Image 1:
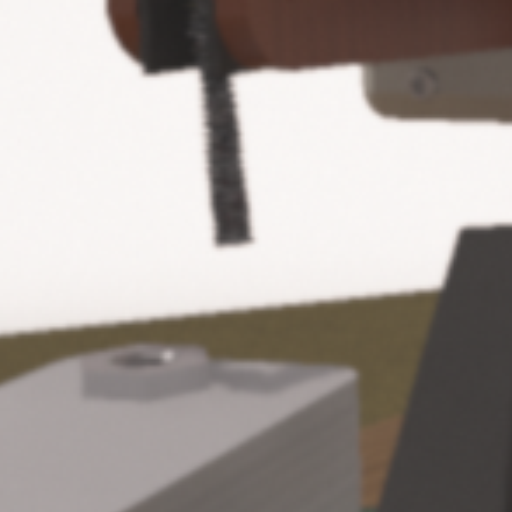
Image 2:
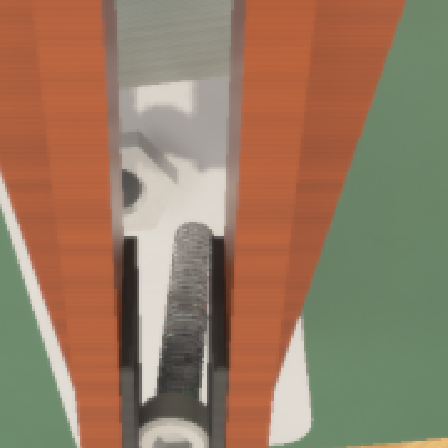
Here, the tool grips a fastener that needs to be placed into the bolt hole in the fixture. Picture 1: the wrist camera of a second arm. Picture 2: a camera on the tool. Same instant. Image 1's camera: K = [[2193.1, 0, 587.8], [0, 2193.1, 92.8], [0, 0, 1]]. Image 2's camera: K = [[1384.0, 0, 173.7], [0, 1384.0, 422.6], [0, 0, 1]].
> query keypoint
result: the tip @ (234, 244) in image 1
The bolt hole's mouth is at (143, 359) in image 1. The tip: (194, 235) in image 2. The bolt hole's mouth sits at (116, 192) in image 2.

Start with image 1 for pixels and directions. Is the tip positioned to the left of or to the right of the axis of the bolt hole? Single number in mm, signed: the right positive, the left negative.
10
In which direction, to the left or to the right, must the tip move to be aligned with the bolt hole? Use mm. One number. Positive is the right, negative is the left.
-10
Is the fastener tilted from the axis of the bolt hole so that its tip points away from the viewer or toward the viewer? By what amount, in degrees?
toward, 2.3°
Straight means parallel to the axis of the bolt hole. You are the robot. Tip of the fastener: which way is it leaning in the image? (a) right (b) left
a
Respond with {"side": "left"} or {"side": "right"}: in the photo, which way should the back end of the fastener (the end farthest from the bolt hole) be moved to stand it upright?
{"side": "right"}
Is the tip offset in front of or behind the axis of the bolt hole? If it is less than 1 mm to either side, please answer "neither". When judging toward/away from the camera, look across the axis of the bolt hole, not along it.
in front
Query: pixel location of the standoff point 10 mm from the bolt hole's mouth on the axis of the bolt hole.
(140, 271)
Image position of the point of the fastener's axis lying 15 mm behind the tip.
(219, 111)
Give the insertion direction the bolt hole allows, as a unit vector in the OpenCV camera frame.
[0.02, 1.00, 0.10]
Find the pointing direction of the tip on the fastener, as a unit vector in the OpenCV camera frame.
[0.09, 0.99, 0.07]
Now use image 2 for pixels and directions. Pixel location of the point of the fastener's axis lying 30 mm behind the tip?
(174, 423)
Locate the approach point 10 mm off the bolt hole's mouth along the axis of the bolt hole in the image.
(114, 244)
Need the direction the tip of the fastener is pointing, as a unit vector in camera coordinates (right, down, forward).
[0.08, -0.76, 0.64]
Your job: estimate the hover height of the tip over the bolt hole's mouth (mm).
13 mm
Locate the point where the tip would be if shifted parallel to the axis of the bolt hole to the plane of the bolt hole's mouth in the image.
(193, 168)
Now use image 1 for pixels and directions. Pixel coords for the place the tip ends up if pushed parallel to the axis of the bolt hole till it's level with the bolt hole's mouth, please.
(238, 358)
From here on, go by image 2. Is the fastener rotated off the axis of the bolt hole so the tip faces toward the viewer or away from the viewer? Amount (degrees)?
toward, 0.6°
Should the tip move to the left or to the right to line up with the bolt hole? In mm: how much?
left, 10 mm
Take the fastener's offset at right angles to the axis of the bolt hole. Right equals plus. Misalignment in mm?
10 mm
